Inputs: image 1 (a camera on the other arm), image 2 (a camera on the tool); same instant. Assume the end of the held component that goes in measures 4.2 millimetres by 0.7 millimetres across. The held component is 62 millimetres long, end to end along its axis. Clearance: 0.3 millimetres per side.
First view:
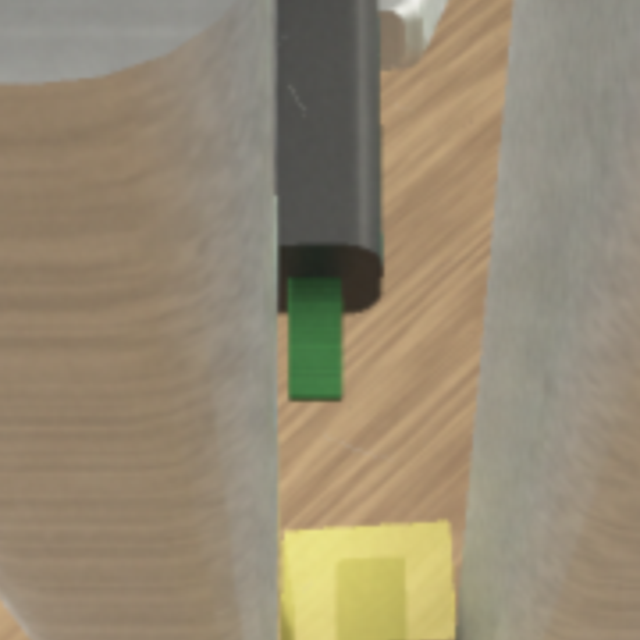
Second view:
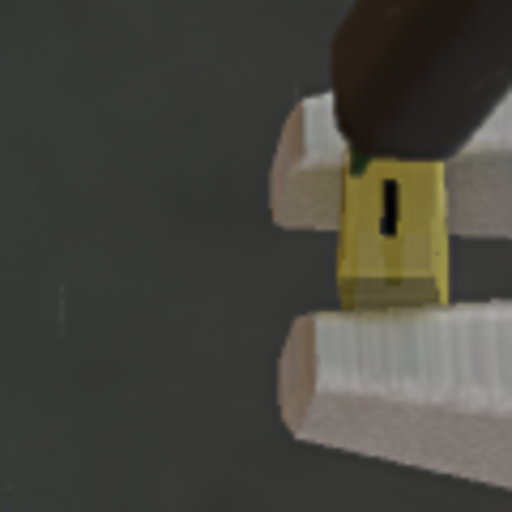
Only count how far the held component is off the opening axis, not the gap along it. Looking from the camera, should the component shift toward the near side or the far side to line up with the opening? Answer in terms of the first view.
Near side
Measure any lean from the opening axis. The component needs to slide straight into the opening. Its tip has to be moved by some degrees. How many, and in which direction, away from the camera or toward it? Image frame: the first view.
20.3 degrees, toward the camera.
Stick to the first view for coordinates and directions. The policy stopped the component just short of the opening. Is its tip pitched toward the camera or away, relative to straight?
Its tip is pitched away from the camera.
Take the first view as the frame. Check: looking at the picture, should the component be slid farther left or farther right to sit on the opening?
Farther right
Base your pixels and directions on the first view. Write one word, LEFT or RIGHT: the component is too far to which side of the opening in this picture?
LEFT
